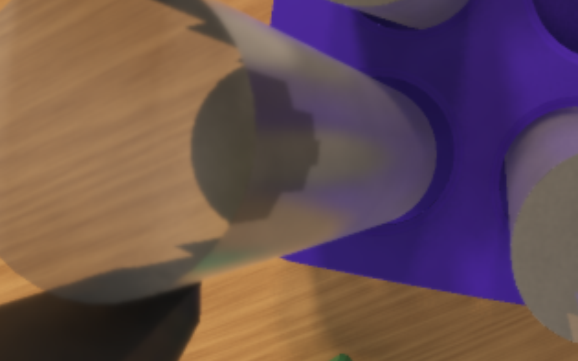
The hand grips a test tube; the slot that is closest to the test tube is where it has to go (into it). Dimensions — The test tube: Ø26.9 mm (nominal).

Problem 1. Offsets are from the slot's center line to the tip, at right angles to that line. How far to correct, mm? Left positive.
-1.4 mm
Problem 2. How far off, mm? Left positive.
1.4 mm
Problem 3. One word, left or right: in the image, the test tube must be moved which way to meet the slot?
right
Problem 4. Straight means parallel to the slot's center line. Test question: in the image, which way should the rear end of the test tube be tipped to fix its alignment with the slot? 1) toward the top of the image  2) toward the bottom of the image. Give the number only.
2
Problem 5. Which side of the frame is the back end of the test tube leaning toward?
Left
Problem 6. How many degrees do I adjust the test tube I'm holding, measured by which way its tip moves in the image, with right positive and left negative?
-3°
